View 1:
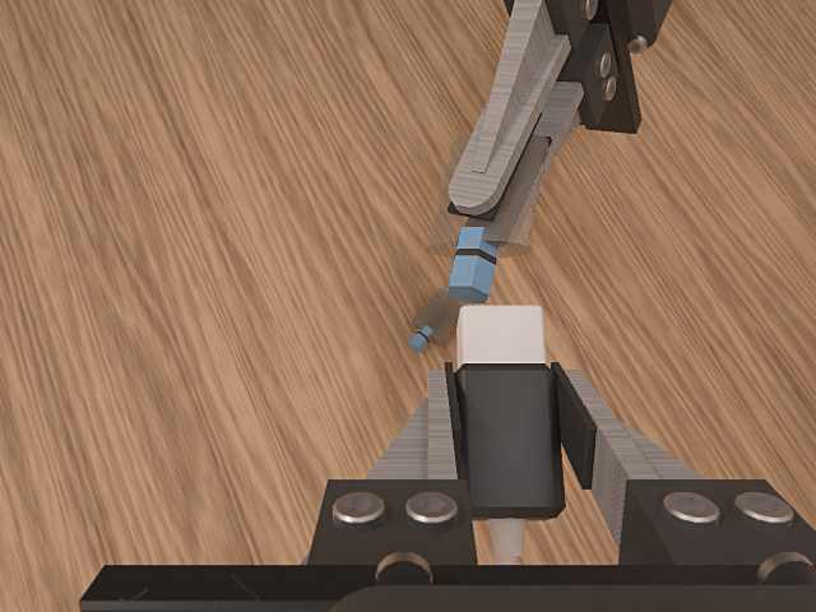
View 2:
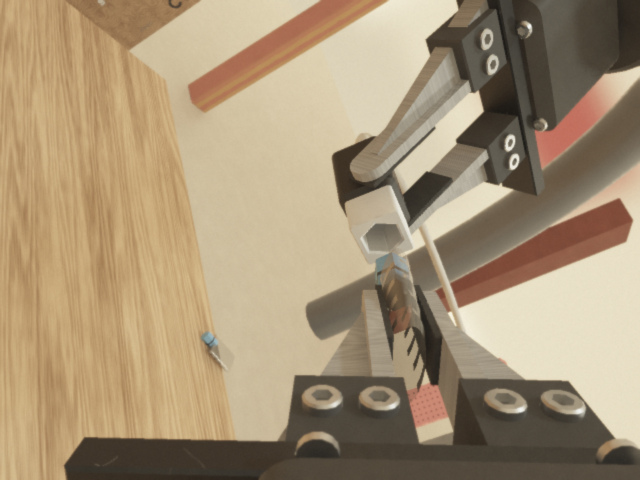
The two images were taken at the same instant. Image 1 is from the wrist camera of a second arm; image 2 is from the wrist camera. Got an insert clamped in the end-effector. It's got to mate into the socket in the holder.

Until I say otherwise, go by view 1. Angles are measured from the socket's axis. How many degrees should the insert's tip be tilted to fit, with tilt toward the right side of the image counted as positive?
11.7°
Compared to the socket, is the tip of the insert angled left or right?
Left.
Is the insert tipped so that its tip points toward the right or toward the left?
Its tip points toward the left.
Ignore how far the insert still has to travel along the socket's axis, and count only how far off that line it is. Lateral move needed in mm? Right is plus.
5.8 mm
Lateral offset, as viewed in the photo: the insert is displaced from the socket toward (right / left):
Left
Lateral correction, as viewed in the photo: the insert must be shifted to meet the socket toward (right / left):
Right
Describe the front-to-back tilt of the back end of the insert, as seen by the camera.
Leaning away from the camera
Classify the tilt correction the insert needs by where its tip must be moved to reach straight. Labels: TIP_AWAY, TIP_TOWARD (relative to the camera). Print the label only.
TIP_AWAY
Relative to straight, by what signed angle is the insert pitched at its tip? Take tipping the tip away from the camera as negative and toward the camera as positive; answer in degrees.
+2.3°
